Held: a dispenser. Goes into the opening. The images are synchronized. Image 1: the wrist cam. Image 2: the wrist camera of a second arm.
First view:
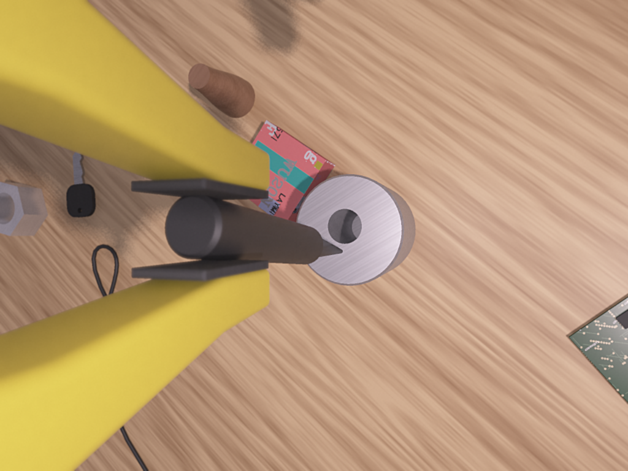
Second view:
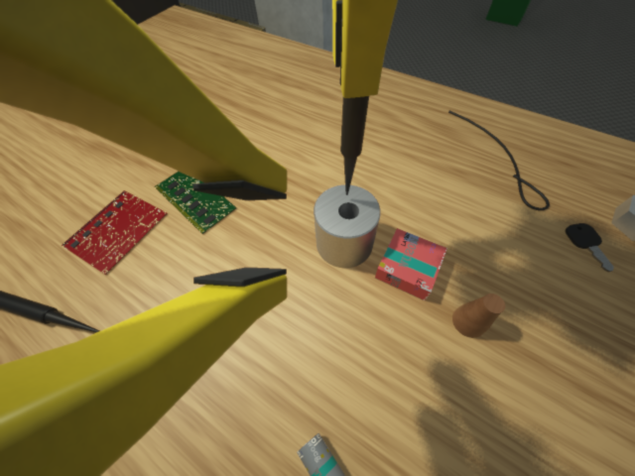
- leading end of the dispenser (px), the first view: (340, 251)
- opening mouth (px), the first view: (344, 226)
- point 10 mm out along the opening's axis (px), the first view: (339, 226)
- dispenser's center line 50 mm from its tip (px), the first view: (305, 245)
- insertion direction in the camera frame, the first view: [0.32, -0.01, 0.95]
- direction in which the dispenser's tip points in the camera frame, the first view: [0.32, 0.08, 0.95]
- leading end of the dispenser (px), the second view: (346, 194)
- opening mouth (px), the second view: (348, 210)
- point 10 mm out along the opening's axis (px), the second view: (349, 203)
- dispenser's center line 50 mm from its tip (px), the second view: (351, 151)
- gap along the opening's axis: 6.7 mm
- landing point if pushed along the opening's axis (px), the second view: (346, 199)
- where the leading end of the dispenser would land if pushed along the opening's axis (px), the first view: (344, 250)
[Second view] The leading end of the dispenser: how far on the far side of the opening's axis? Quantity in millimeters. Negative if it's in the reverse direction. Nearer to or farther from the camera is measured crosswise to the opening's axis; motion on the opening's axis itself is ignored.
+11.7
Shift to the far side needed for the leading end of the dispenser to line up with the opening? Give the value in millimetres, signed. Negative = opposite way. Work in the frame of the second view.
-11.7
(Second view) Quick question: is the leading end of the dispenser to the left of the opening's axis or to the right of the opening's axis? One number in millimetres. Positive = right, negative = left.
-2.5
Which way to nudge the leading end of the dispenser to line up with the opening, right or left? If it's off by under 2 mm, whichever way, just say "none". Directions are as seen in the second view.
right
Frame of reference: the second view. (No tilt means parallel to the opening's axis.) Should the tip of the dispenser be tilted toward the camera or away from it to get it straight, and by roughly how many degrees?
Toward the camera, 5°
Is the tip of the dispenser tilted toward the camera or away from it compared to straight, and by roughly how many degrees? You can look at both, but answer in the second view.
Away from the camera, 5°
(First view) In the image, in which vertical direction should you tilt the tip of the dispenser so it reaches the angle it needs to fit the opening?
Up
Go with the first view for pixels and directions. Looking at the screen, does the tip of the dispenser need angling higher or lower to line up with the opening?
Higher
